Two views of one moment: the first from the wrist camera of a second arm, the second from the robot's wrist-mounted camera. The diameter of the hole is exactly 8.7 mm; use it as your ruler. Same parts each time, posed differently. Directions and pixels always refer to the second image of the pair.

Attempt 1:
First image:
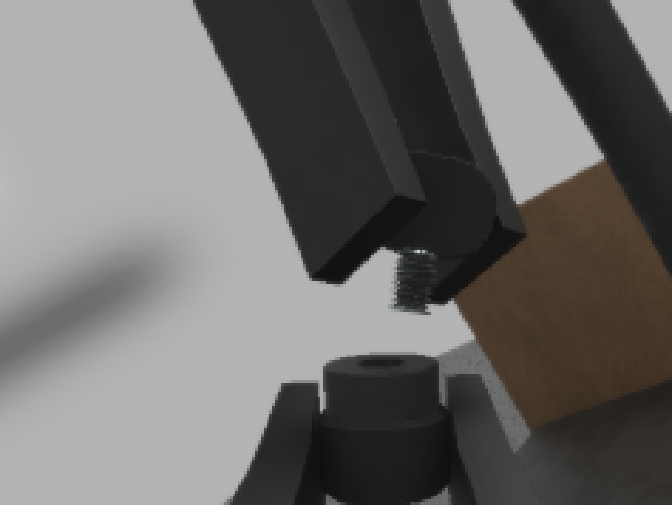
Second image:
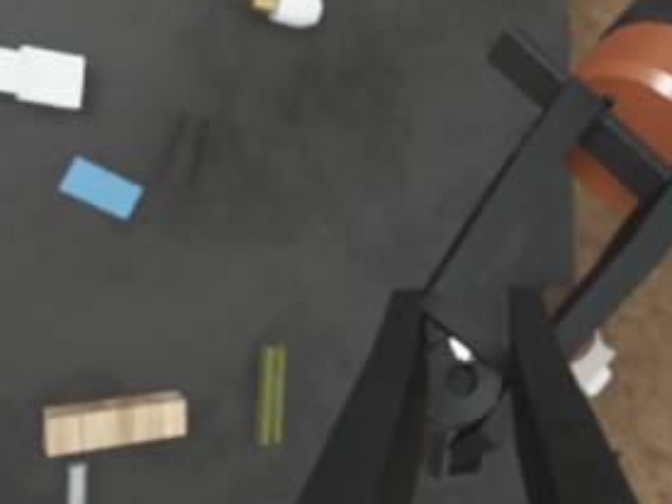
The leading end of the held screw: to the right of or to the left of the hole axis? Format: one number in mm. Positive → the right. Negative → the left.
-0.7
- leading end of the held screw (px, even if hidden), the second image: (468, 344)

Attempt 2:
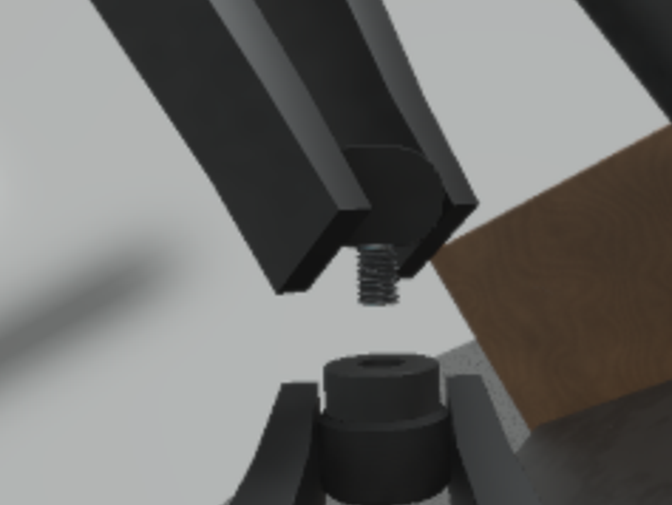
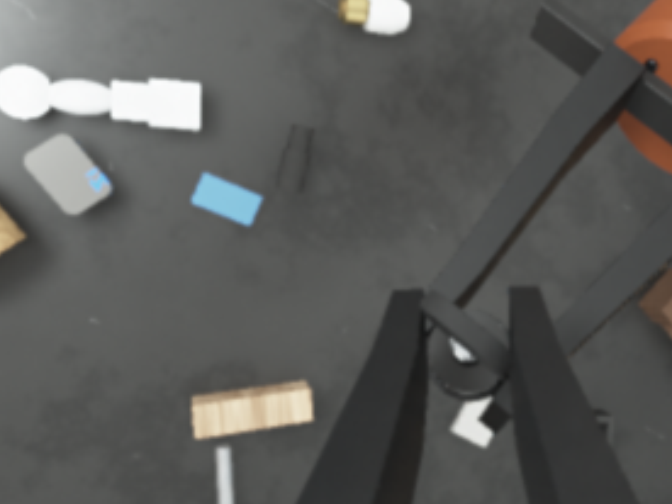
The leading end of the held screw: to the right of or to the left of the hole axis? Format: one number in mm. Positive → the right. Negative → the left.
0.0
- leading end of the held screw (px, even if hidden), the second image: (468, 344)

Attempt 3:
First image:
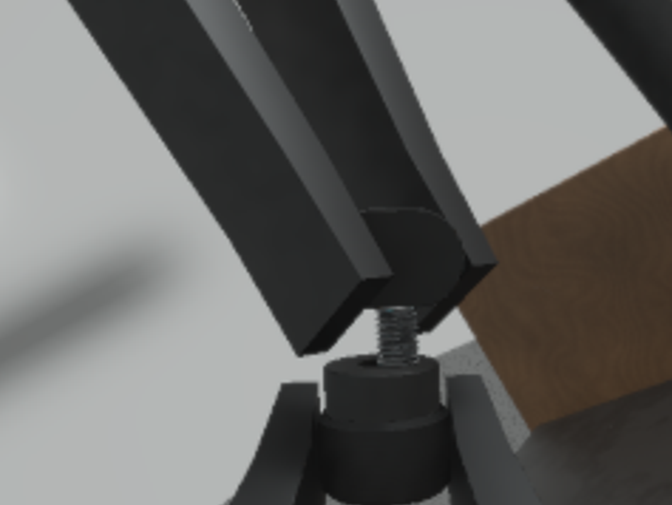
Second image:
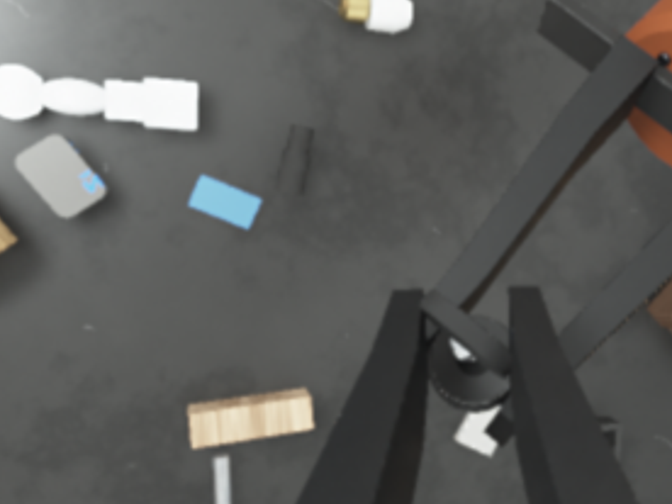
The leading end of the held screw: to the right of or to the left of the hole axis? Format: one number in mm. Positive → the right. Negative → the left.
-1.5
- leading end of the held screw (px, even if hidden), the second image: (468, 344)

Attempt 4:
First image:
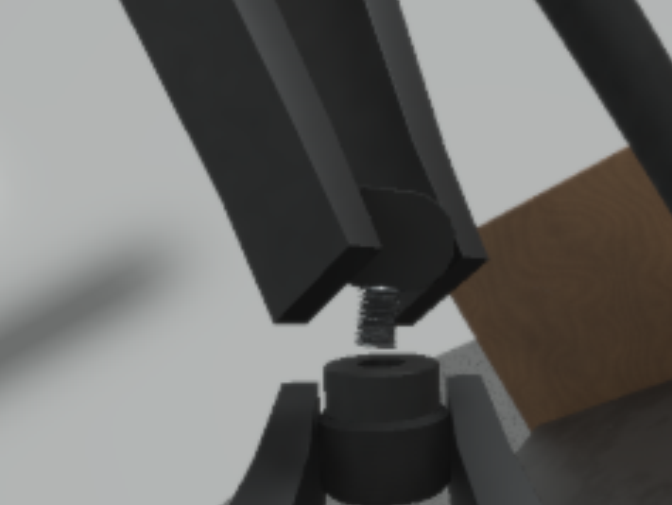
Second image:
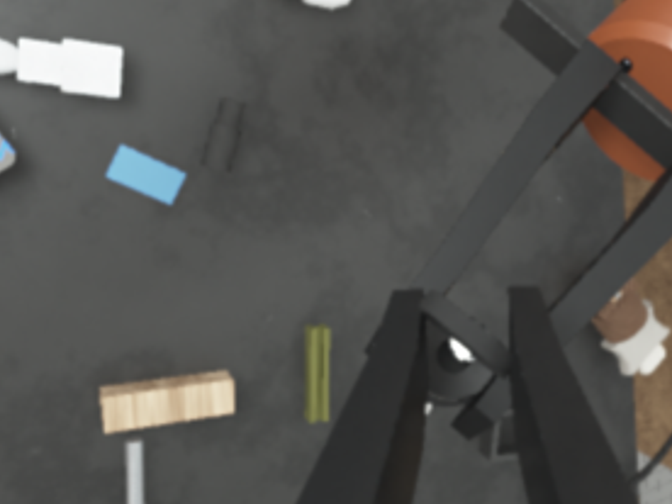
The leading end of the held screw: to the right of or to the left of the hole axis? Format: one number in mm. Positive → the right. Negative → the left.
+3.0
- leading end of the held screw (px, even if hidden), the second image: (468, 344)
